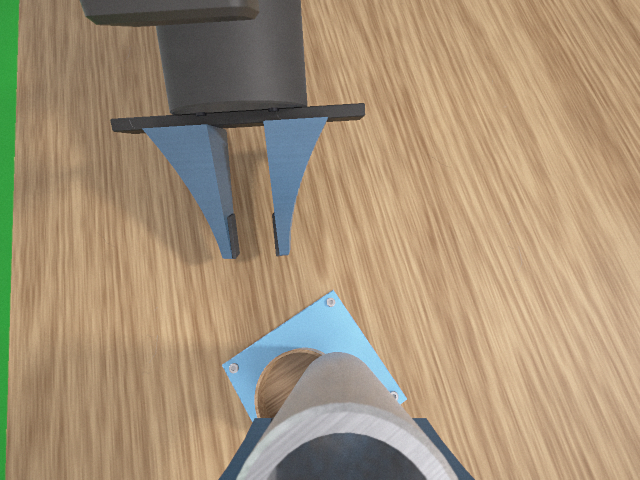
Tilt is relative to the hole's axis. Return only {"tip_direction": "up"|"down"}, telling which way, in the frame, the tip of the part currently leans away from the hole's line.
{"tip_direction": "up"}

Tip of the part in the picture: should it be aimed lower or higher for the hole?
lower

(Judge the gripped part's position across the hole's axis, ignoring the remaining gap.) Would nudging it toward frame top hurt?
Yes

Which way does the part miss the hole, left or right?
right

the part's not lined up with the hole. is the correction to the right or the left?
to the left
